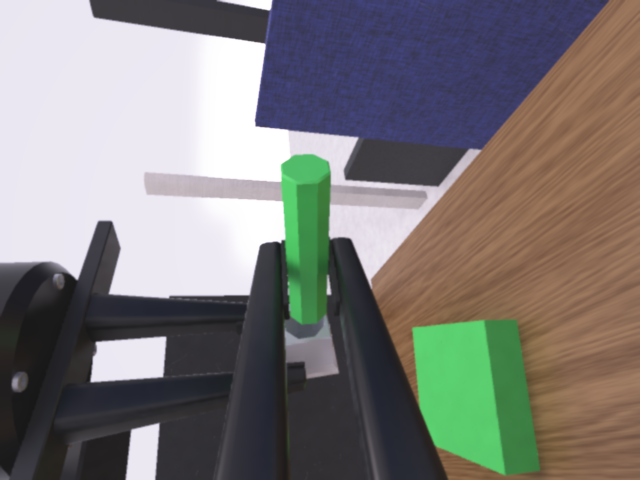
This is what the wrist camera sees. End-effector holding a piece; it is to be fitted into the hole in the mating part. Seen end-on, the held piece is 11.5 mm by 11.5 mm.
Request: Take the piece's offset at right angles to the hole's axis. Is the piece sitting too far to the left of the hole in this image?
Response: No
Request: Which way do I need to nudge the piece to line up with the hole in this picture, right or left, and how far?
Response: Left, 1.7 mm
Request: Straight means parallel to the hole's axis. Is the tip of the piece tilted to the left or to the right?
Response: The tip is tilted to the left.
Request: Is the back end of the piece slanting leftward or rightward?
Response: It slants rightward.
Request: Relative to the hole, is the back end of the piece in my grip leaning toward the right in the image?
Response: Yes
